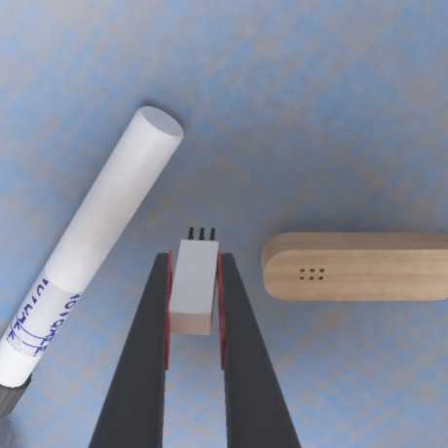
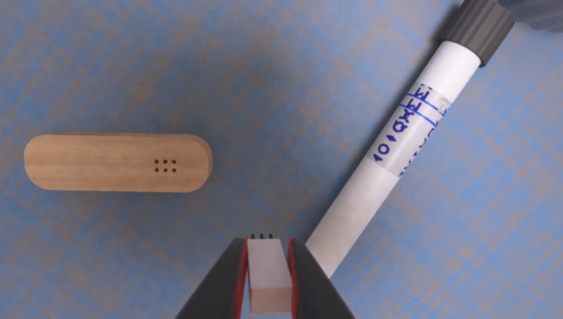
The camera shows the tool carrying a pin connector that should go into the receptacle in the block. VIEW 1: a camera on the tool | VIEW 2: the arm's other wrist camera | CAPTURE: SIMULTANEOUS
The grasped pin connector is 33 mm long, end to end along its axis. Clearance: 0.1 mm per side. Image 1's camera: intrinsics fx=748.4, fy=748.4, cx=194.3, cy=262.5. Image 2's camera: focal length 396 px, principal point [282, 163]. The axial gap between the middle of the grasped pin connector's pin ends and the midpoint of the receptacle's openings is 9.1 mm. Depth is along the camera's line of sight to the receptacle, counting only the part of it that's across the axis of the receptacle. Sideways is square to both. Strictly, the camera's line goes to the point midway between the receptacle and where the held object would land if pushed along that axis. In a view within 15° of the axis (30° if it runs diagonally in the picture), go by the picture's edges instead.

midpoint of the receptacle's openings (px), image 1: [311, 274]
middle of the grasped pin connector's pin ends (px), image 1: [202, 233]
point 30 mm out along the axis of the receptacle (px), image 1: [328, 351]
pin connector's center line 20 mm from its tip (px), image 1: [195, 284]
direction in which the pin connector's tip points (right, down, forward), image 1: [0.09, -0.58, 0.81]
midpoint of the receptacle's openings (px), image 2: [165, 166]
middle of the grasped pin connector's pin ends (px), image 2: [261, 239]
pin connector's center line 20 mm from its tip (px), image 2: [266, 271]
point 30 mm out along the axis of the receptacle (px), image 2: [129, 192]
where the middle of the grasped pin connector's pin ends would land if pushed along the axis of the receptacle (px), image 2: [262, 228]
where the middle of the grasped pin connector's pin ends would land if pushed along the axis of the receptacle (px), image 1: [202, 213]

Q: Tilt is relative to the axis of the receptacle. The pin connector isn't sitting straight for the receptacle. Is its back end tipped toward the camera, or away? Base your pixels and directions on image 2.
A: Toward

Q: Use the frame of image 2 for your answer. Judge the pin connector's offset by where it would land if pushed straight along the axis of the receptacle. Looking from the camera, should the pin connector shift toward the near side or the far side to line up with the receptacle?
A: Near side

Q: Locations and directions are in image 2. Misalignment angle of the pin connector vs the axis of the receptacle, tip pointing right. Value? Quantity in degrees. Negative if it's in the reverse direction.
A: -4.3

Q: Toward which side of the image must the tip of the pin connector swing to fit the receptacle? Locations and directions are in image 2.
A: Right

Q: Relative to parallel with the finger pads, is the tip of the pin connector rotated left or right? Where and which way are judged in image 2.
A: left

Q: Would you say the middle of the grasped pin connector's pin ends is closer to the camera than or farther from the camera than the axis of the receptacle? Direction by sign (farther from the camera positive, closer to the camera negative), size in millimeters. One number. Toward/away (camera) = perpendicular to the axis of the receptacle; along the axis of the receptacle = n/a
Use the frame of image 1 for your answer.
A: -22.9

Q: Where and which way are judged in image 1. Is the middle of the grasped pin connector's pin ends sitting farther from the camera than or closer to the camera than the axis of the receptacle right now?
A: closer
